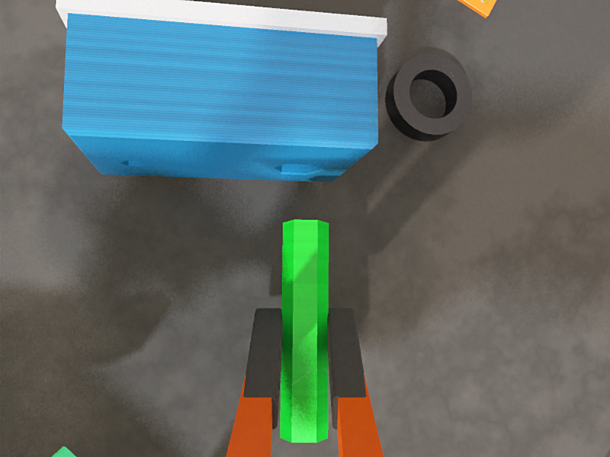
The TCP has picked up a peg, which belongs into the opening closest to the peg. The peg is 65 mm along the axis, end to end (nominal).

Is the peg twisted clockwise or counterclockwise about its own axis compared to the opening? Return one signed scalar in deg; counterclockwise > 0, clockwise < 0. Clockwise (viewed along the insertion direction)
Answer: +10
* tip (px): (305, 223)
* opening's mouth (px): (297, 169)
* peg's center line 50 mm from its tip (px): (304, 385)
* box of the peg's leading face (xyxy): [284, 219, 327, 226]
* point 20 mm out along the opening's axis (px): (297, 232)
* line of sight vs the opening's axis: 78°
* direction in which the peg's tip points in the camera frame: [0.01, -0.99, 0.14]
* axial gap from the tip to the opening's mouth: 1.71 cm
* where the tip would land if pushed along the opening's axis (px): (305, 169)
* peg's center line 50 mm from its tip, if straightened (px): (305, 384)
